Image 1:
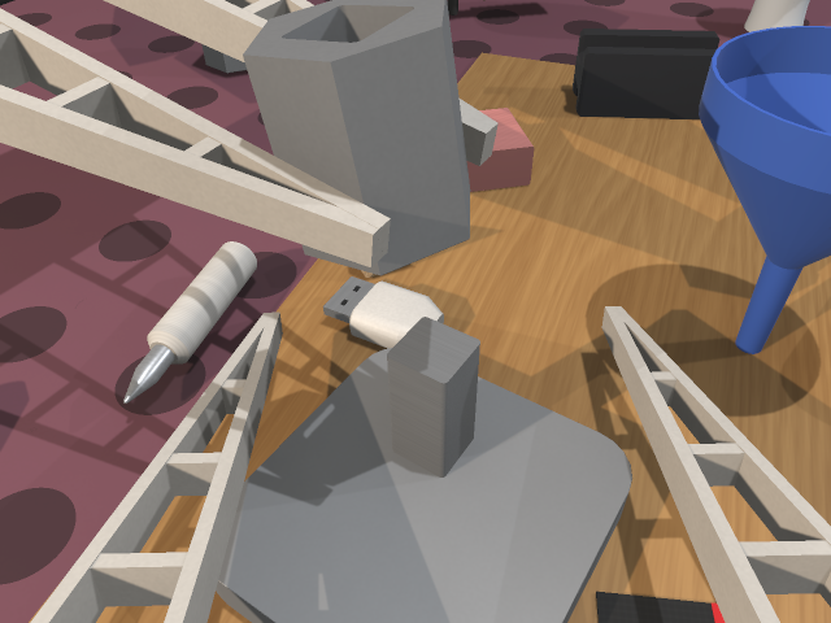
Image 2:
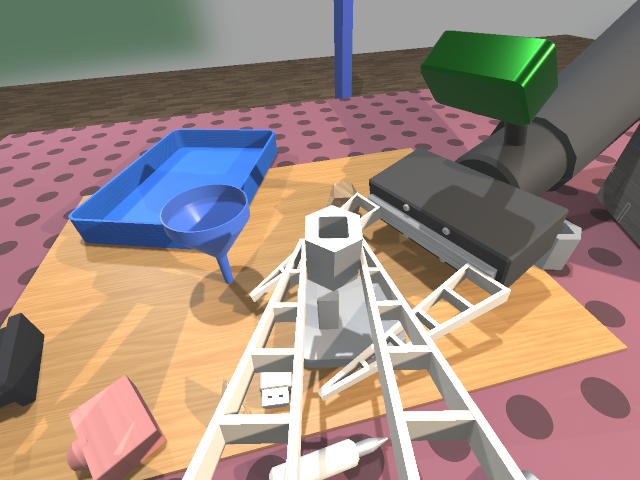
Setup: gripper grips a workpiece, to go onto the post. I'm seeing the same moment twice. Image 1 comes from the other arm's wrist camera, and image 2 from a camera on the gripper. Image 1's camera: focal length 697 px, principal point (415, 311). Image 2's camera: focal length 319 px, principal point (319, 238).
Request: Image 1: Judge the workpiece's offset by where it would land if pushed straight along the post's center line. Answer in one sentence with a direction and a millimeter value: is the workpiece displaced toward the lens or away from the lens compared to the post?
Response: It is displaced 1.4 mm away from the lens.
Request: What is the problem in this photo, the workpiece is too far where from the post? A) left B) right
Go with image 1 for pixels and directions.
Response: A
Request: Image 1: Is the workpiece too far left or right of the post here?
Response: left
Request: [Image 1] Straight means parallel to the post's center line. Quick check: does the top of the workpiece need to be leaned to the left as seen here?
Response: No.
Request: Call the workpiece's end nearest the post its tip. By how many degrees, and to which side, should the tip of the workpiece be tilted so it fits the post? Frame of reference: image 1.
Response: 8.2° to the left
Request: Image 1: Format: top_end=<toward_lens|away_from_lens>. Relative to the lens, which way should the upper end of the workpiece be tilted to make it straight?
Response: top_end=toward_lens
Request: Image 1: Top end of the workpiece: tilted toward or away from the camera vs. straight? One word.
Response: away
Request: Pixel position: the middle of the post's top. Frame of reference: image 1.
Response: (434, 348)
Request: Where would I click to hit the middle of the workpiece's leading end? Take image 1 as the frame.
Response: (390, 222)
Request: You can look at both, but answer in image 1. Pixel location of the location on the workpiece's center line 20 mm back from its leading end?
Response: (364, 99)
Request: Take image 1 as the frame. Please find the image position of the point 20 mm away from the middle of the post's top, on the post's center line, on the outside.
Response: (434, 260)
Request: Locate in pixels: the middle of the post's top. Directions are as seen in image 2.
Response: (327, 292)
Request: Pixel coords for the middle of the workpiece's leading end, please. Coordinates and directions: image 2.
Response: (331, 267)
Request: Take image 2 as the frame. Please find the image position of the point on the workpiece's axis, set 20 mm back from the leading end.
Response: (332, 242)
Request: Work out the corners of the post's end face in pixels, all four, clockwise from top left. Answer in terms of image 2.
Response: (316, 284), (338, 283), (339, 300), (316, 301)
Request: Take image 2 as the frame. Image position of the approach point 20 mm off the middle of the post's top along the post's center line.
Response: (326, 268)
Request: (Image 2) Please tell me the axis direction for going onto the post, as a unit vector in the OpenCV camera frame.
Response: [0.04, 0.76, 0.64]
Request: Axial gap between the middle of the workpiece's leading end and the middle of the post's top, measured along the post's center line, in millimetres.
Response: 26.6 mm
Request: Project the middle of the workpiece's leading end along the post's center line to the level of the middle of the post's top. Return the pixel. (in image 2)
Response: (332, 300)
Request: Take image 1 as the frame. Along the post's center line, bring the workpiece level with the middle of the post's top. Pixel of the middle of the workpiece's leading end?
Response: (396, 343)
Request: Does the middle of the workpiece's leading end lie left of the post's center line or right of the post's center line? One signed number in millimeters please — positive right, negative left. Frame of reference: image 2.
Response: 2.8
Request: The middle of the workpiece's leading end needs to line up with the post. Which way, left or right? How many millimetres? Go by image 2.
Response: 2.8 mm left
